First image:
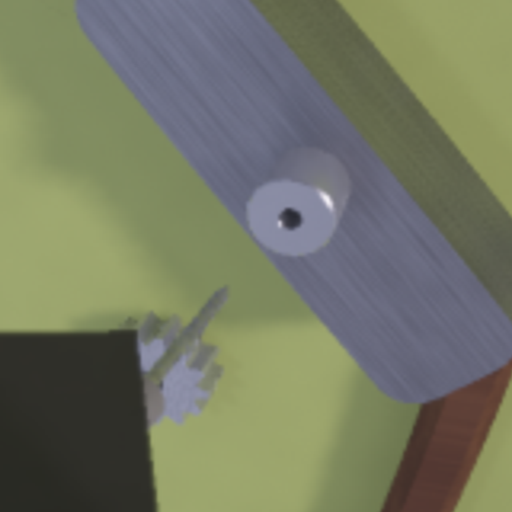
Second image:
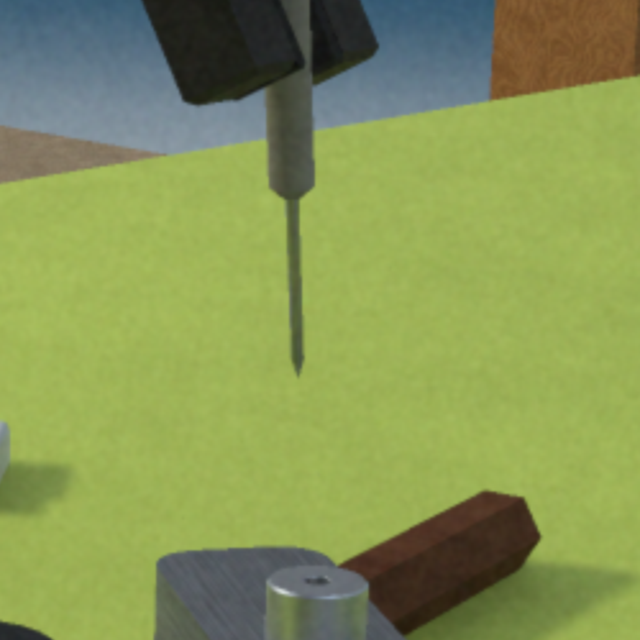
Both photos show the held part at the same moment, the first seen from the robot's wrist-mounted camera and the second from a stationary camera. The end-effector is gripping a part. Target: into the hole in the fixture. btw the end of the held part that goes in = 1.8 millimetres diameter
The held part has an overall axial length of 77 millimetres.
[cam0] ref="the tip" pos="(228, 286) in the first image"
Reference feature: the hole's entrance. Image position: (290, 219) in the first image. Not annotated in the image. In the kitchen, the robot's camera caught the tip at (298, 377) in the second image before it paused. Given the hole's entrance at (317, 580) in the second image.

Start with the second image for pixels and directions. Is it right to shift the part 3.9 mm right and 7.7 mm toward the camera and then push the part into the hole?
Not yet. That move goes the wrong way. Tilt the part's rear end 4° right and 8° away from the camera, pivoting on its tip. Move the part 3.9 mm right and 7.7 mm away from the camera. Then slide it straight in.
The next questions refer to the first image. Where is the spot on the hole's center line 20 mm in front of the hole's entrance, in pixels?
(251, 289)
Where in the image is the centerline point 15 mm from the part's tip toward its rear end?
(184, 341)
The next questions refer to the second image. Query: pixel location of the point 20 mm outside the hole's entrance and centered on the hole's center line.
(323, 446)
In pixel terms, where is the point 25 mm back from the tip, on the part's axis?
(292, 205)
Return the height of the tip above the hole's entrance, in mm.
31.8
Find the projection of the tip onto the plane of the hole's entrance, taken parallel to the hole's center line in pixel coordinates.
(289, 596)
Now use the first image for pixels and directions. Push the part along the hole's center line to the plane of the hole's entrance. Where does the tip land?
(295, 172)
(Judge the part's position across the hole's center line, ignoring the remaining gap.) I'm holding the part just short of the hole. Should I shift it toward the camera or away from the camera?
I should shift it away from the camera.
